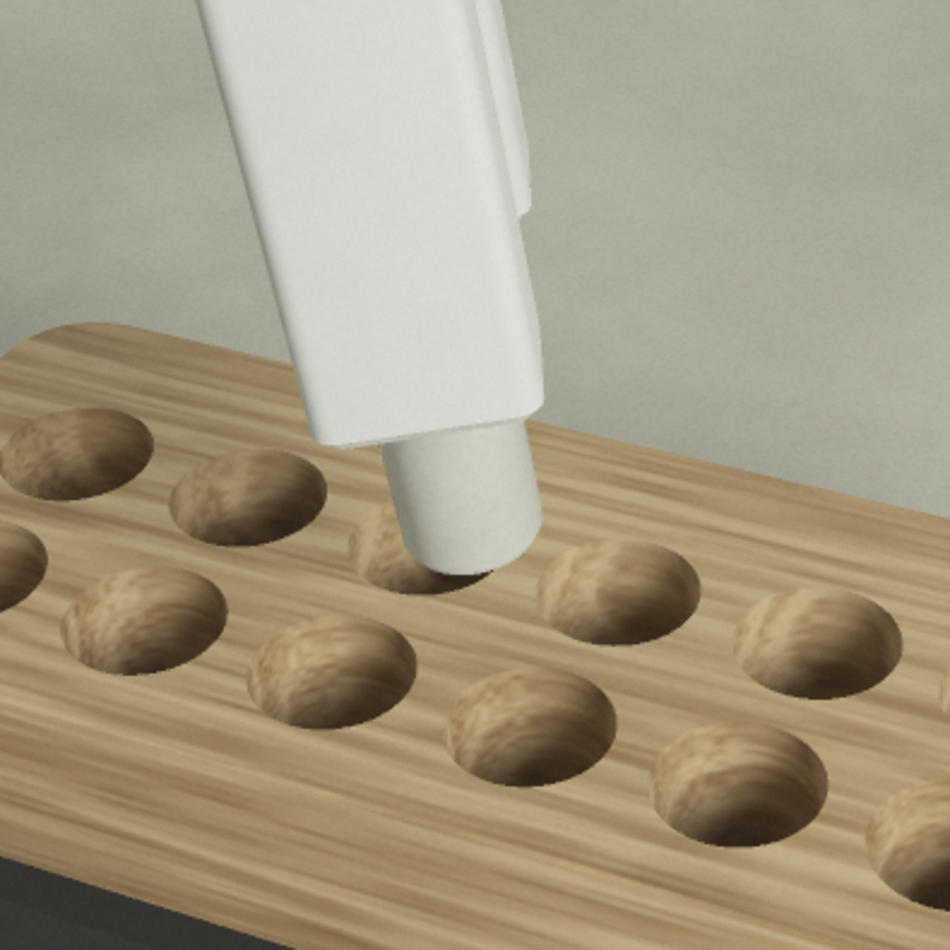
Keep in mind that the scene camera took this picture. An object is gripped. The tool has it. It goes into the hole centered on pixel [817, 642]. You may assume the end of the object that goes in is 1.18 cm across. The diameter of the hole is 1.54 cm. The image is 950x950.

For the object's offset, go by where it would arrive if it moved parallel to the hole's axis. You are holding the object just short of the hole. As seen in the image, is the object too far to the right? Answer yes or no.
No
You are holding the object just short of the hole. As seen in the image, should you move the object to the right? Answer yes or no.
Yes
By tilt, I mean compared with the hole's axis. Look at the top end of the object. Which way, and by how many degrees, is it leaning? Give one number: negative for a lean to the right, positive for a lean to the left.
+6.5°
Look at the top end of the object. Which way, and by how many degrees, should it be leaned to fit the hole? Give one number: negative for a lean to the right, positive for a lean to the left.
-6.5°
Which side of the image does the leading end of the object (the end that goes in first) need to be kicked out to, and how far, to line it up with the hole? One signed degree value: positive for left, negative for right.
6.5°
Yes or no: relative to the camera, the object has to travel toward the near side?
No
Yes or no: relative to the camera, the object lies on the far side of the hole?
No
